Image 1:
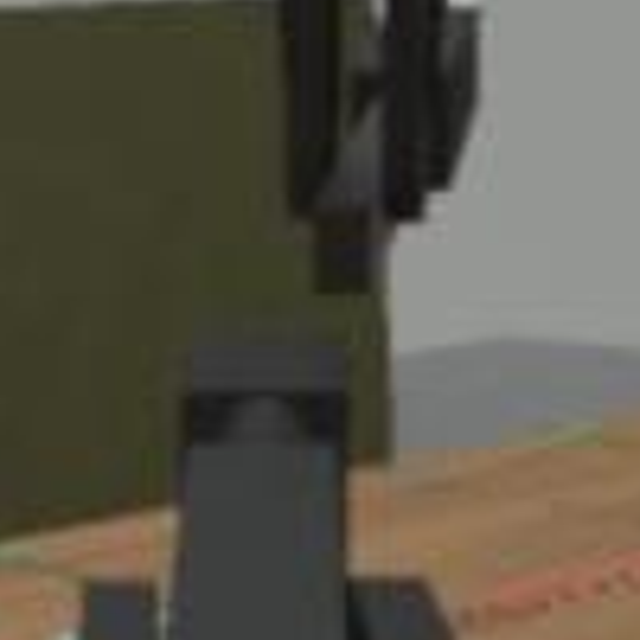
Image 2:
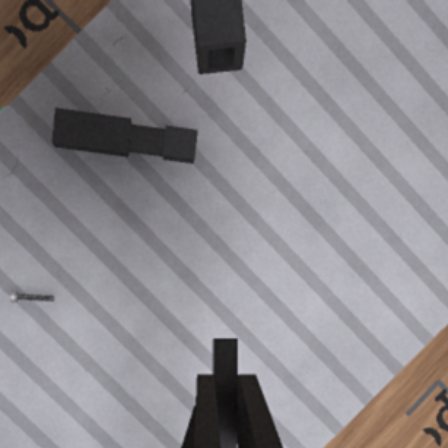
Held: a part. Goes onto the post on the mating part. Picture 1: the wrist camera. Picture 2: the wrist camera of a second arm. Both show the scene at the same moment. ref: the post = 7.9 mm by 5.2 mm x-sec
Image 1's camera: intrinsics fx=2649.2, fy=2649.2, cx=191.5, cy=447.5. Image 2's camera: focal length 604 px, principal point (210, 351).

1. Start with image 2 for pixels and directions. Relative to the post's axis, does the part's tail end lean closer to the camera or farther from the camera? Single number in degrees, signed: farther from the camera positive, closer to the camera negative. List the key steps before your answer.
Leading end at (221, 58)
10 mm back along its center line: (216, 14)
If it were straight, that would be at (221, 14)
The difference has a component of 0.2 px closer to the camera
At about 2.63 px/mm, that's 0.2 / 2.63 = 0.1 mm
Its tail end leans asin(0.1 / 10) = 1° that way, so its leading end points farther from the camera
So: -1
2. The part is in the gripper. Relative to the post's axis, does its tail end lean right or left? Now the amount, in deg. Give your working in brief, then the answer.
Leading end at (221, 58)
10 mm back along its center line: (216, 14)
If it were straight, that would be at (221, 14)
The difference has a component of 5.3 px left
At about 4.5 px/mm, that's 5.3 / 4.5 = 1.2 mm
Its tail end leans asin(1.2 / 10) = 7° that way, so its leading end points right
So: 7 deg left
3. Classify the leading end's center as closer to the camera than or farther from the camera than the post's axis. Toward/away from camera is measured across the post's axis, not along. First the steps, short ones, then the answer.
Image 2: leading end at (221, 58), post at (224, 338)
Image 1: leading end at (267, 428), post at (343, 251)
Let g be the gap along the axis, d the offset away from image 2's camera, and s the offset to the right in image 2
s ≈ -1.0 mm
In image 2 it looks 61.9 mm out along the axis: 1.0 g - 0.05 d = 61.9
In image 1 it looks 12.9 mm out along the axis: 0.24 g + 0.9 d + 0.37 s = 12.9
Solving: g = 61.8 mm, d = -1.7 mm
So: Closer
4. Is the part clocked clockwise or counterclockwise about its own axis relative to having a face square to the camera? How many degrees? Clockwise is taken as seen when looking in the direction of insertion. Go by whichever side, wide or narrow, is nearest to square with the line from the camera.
5 deg counterclockwise
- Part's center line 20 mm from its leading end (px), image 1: (263, 520)
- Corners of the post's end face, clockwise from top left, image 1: (313, 207), (372, 208), (372, 294), (314, 293)
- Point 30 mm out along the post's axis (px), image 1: (304, 332)
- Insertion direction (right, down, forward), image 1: [0.15, -0.28, 0.95]
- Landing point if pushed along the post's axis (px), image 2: (220, 338)
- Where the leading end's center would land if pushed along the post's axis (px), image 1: (355, 236)
